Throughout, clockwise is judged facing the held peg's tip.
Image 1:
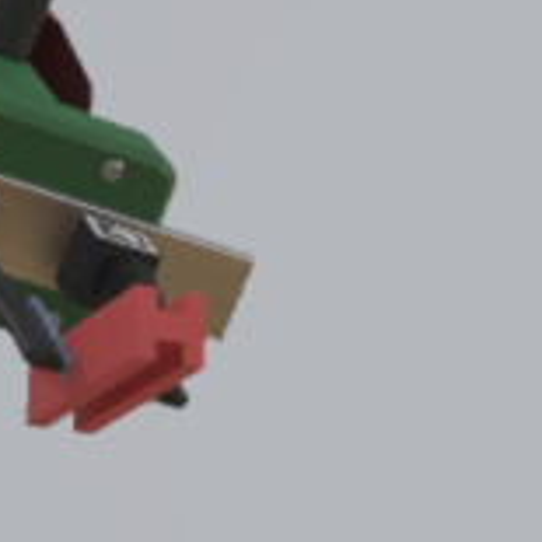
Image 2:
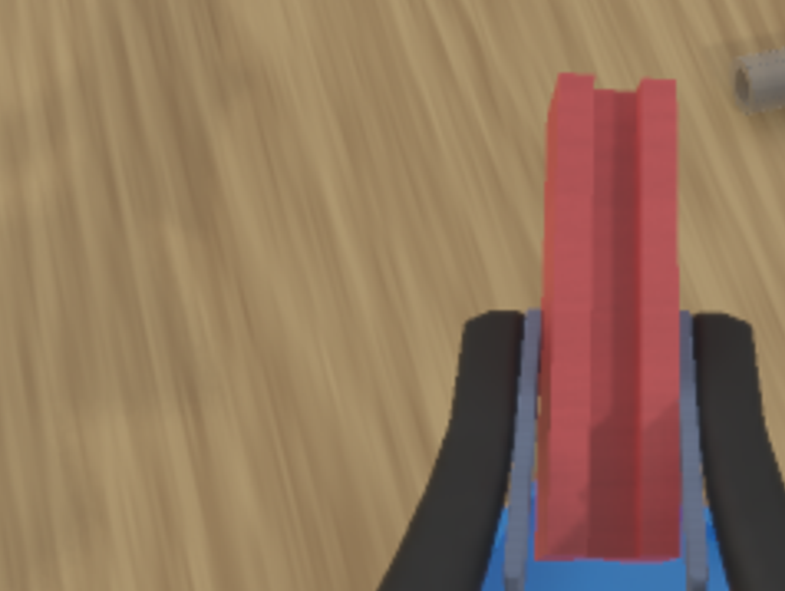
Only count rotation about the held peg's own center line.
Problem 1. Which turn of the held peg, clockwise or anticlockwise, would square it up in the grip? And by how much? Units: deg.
Clockwise, 8°
